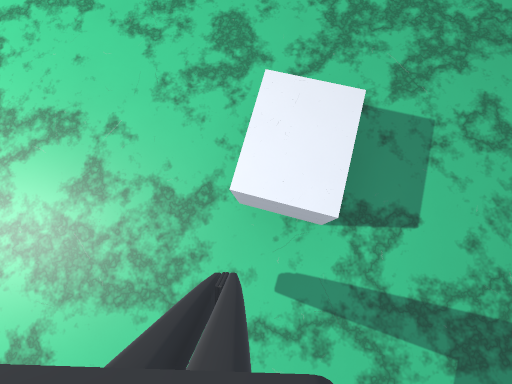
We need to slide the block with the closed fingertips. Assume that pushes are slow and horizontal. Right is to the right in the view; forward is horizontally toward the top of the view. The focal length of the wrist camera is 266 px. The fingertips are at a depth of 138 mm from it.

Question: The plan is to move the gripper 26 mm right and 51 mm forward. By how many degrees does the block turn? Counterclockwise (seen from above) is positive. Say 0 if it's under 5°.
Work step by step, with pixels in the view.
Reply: The push goes from (225, 282) to (274, 185).
In the view, it goes mostly up.
The center of mass is at (295, 153).
The push's line passes through the center of mass.
Pushing up, through the center of mass, slides it with almost no turn.
Answer: 0

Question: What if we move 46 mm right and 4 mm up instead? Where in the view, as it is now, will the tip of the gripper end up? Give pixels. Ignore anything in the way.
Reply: (316, 284)

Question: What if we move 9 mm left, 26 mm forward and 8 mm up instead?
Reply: (206, 231)

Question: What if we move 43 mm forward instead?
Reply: (227, 200)
